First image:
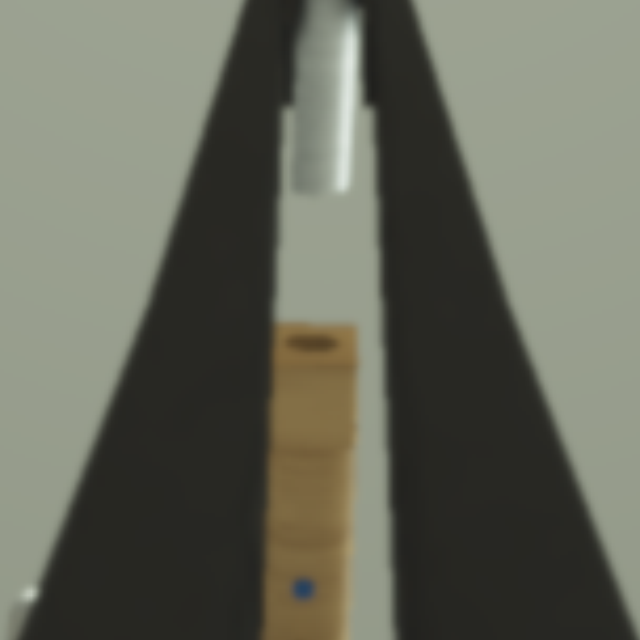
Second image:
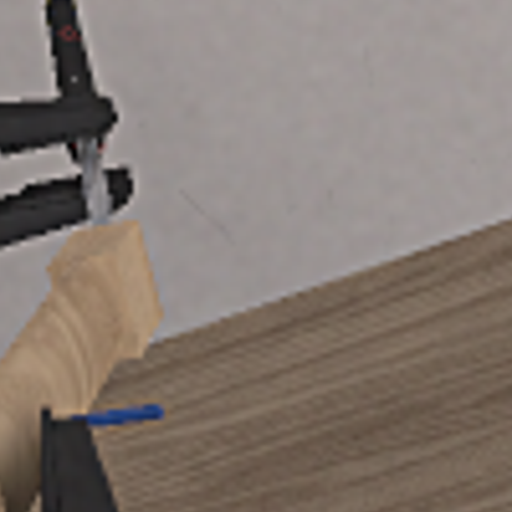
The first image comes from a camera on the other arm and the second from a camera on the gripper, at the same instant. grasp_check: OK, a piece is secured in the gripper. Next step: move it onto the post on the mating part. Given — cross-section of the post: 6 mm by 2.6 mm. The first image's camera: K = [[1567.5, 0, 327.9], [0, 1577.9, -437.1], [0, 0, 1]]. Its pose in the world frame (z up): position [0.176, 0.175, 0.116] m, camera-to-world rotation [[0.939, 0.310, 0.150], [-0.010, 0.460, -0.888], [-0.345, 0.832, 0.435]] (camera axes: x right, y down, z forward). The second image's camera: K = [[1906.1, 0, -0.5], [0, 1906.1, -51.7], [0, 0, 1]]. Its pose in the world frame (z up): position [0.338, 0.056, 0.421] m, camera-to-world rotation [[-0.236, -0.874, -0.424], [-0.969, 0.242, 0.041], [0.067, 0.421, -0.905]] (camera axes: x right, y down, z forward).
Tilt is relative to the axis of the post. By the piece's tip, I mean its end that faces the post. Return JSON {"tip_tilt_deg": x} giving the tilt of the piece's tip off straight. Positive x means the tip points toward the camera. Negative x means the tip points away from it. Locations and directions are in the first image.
{"tip_tilt_deg": -16.8}
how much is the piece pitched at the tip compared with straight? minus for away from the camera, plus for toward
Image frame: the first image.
-16.8°
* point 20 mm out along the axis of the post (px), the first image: [313, 314]
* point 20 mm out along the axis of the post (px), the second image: [109, 258]
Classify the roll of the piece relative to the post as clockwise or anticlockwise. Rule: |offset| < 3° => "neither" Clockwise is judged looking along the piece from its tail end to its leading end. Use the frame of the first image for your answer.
anticlockwise
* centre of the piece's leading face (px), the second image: [118, 273]
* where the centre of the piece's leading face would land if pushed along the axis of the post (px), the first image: [319, 180]
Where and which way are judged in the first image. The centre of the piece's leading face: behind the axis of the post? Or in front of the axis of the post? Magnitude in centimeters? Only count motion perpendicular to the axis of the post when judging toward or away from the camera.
0.1 cm behind
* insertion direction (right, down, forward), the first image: [0.04, -0.88, -0.47]
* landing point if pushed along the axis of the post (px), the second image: [104, 206]
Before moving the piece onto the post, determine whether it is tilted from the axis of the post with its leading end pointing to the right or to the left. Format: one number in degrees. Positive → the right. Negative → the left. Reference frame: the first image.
-0.8
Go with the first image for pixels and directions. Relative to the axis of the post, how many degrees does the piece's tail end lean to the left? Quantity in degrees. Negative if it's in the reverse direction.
-0.8
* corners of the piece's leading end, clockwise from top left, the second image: [72, 229], [138, 217], [165, 317], [98, 327]
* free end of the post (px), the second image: [99, 207]
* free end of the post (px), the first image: [319, 185]
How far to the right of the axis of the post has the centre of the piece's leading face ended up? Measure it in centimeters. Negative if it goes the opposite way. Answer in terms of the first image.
0.0
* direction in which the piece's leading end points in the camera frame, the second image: [0.28, -0.18, 0.94]
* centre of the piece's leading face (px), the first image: [311, 342]
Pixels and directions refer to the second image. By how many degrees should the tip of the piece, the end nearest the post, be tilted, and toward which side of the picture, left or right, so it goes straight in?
16.8° to the left
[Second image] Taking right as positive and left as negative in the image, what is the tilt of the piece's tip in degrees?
16.8°
